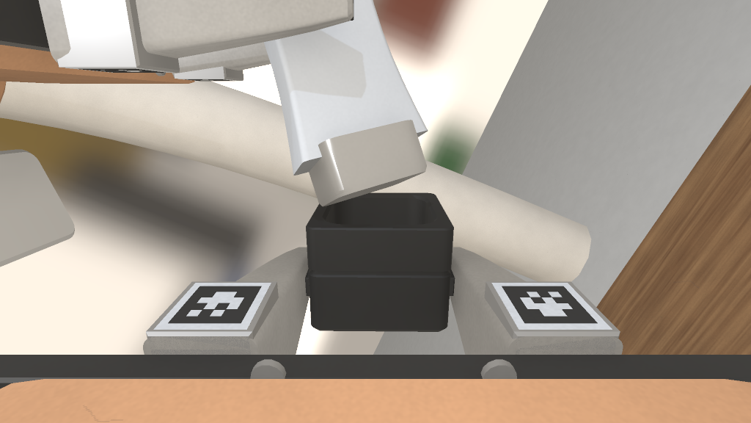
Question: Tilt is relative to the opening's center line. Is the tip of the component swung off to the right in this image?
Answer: Yes.
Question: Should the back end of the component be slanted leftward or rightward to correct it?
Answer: It should be slanted rightward.
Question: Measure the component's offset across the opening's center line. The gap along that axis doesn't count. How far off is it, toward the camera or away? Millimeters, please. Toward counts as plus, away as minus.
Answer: +6.3 mm
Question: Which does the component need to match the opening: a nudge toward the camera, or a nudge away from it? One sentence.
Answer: It needs a nudge away from the camera.
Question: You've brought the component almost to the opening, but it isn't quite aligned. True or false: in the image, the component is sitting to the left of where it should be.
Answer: True
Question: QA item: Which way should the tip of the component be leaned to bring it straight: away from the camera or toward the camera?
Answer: The tip should be leaned 16° away from the camera.
